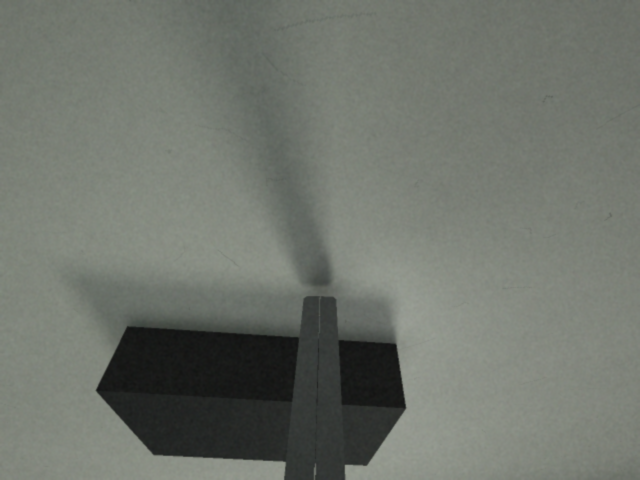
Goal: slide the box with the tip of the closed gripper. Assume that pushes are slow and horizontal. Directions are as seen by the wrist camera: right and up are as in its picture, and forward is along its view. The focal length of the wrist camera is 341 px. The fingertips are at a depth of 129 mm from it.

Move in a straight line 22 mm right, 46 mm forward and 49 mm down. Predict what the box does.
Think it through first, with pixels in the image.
The push goes from (319, 301) to (361, 379).
In the image, it goes mostly down.
The center of mass is at (262, 405). Projected to the push's height, it's at (265, 387).
The push's line passes right of the center of mass.
Pushing down, right of the center of mass, turns it clockwise.
Answer: It slides, and turns clockwise by about 25° (seen from above).
